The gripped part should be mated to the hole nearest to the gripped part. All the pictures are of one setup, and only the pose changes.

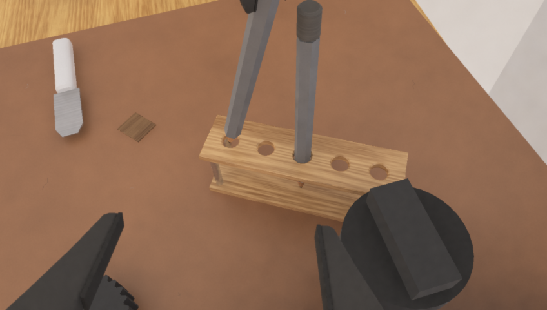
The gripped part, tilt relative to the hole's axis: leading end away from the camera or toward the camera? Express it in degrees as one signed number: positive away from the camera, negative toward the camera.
11
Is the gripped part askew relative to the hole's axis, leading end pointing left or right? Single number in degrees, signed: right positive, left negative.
-12
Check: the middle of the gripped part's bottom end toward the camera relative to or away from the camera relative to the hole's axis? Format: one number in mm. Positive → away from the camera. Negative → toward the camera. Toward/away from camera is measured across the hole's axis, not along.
-3
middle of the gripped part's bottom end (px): (229, 142)
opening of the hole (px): (230, 140)
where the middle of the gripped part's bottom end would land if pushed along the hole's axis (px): (229, 143)

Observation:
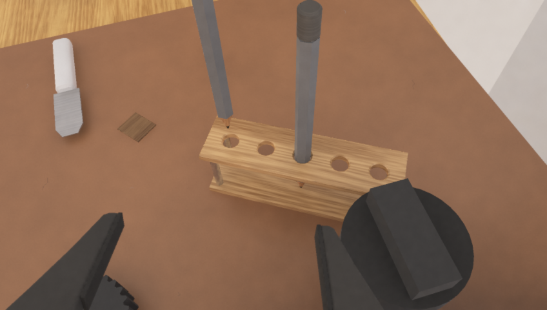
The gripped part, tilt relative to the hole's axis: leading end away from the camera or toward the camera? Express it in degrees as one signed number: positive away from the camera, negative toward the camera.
0
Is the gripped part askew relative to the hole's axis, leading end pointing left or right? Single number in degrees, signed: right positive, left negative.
0
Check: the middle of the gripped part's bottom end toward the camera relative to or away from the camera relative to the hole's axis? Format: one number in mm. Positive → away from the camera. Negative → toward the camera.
0
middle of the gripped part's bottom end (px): (228, 127)
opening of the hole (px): (230, 140)
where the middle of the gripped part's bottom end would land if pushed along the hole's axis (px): (230, 140)

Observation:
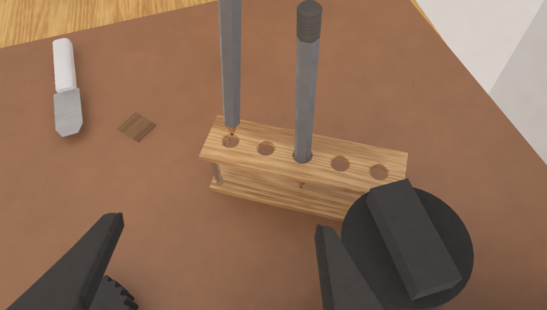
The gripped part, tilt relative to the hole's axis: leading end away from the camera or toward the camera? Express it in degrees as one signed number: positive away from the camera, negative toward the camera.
5
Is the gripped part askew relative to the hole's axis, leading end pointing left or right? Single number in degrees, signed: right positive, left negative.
-5
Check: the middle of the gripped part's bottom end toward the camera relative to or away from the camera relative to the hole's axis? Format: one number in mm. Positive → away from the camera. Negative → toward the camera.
-1
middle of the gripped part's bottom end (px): (231, 134)
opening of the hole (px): (230, 140)
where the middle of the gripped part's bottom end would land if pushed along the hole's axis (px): (233, 140)
